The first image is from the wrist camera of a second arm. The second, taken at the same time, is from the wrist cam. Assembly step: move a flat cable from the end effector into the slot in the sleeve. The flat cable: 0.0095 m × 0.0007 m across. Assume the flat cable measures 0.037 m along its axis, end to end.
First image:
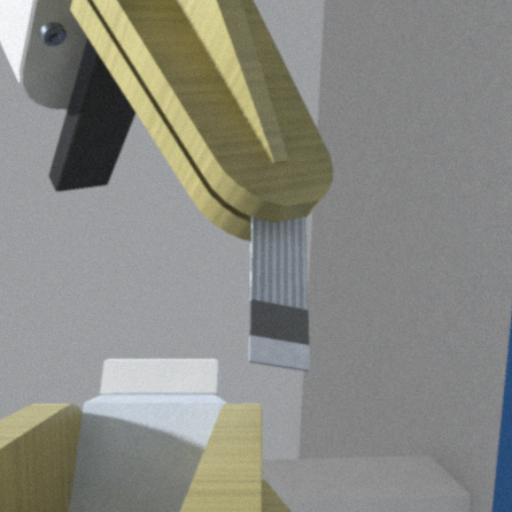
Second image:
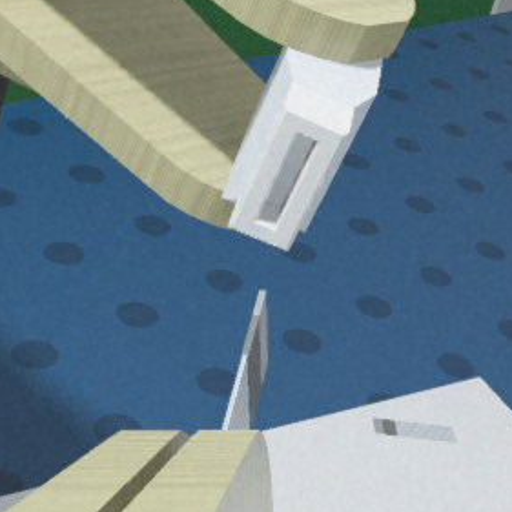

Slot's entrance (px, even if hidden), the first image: (164, 367)
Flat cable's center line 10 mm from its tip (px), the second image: (246, 392)
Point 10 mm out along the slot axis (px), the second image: (269, 242)
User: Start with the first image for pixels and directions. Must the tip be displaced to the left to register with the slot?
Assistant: Yes
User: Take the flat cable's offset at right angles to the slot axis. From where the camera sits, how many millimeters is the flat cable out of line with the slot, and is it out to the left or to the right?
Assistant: 16.3 mm, to the right
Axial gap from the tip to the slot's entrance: 1.9 mm
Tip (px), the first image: (279, 366)
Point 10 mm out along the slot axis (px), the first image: (170, 303)
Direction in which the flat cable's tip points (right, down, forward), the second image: [0.06, -0.58, 0.81]
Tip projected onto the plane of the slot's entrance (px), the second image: (266, 315)
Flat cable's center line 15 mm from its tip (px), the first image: (279, 277)
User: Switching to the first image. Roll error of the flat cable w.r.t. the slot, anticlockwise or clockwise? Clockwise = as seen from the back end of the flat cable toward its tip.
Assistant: Anticlockwise
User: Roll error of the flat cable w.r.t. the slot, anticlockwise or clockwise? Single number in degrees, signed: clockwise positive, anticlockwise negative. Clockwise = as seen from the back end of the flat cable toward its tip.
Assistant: -22
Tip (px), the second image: (263, 326)
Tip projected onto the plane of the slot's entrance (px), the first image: (279, 378)
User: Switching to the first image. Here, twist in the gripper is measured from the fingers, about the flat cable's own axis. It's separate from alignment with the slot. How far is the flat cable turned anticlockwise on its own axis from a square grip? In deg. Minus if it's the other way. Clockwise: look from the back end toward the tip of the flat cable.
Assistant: -3
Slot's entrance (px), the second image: (285, 183)
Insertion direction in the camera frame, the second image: [0.06, -0.58, 0.81]
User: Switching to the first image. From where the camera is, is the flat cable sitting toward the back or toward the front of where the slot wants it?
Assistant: back
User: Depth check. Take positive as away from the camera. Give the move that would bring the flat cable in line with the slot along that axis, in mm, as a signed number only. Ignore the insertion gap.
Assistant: -2.9
